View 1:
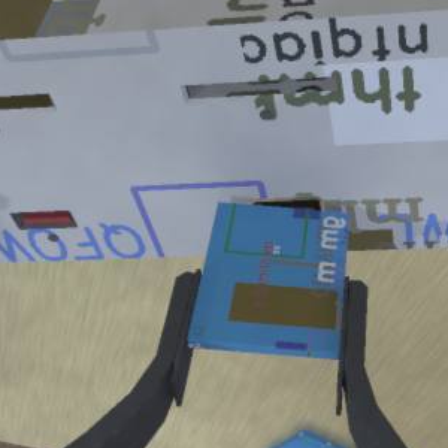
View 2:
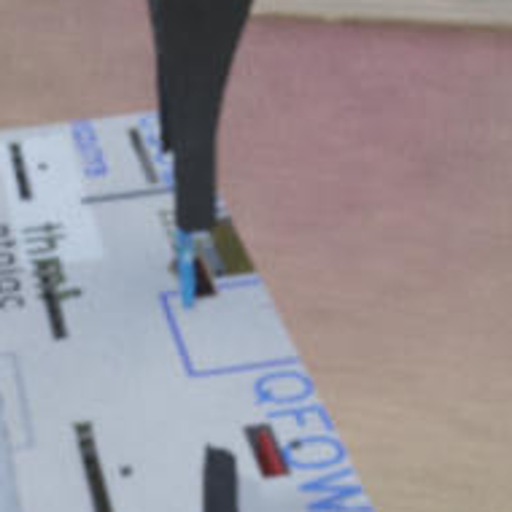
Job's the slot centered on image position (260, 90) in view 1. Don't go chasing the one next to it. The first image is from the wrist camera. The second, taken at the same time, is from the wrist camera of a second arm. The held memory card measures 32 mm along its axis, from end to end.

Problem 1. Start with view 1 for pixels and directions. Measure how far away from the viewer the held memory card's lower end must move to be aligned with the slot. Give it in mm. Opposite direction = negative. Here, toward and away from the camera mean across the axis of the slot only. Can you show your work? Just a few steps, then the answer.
View 1: leading end at [284, 210], slot at [260, 90]
View 2: leading end at [184, 269], slot at [51, 297]
Let g be the gap along the axis, d the offset away from view 1's camera, and s the offset to the right in view 1
s ≈ 7.2 mm
In view 1 it looks 20.1 mm out along the axis: 0.62 g + 0.79 d - 0.03 s = 20.1
In view 2 it looks 3.0 mm out along the axis: 0.81 g - 0.12 d + 0.57 s = 3.0
Solving: g = 2.2 mm, d = 24.0 mm
Final answer: -24.0
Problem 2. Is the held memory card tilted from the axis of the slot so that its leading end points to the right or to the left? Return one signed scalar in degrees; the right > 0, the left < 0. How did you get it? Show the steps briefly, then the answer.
Leading end at [284, 210]
30 mm back along its center line: [265, 340]
If it were straight, that would be at [265, 344]
The difference has a component of 1.4 px to the left
At about 6.28 px/mm, that's 1.4 / 6.28 = 0.2 mm
Its back end leans asin(0.2 / 30) = 0° that way
Final answer: 0
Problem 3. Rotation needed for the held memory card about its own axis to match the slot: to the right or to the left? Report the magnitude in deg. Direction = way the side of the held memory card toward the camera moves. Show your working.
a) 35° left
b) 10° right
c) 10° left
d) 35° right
Across its leading end, its midline runs from [218, 205] to [349, 216]
Matched to the slot, that would run from [220, 213] to [349, 208]
So it's rolled about 10° to the right
Final answer: c
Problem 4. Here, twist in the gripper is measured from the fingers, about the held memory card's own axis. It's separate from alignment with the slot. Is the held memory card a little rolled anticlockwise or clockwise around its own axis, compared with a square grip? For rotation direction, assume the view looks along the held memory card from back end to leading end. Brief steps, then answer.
Across its leading end, its midline runs from [218, 205] to [349, 216]
Square in the fingers, that would run from [218, 207] to [349, 213]
So it's rolled about 3° clockwise
Final answer: clockwise
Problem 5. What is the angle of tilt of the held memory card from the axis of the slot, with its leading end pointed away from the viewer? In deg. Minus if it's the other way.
2
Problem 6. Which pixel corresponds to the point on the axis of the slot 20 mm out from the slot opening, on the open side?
[244, 175]
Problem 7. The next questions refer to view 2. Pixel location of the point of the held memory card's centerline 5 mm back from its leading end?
[183, 247]
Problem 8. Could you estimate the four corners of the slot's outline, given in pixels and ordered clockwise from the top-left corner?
[36, 261], [49, 260], [69, 336], [54, 338]
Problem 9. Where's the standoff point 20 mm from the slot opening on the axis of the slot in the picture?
[43, 202]
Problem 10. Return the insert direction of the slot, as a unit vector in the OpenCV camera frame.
[0.04, 0.71, 0.70]
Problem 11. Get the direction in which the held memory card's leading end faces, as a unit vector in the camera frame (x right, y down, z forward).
[0.08, 0.70, 0.71]
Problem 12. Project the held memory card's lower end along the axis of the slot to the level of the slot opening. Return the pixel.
[184, 279]
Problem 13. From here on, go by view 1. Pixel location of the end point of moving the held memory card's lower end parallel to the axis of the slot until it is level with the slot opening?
[285, 202]
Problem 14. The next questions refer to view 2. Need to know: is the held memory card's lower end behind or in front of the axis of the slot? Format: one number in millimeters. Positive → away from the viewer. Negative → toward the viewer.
3.9
